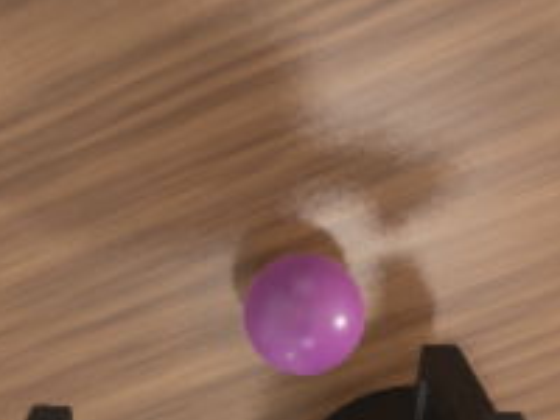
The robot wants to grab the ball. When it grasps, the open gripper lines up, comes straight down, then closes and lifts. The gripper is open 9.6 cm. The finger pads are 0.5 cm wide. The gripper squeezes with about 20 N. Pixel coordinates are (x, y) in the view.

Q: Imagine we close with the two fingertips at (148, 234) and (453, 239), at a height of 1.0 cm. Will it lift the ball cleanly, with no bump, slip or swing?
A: No
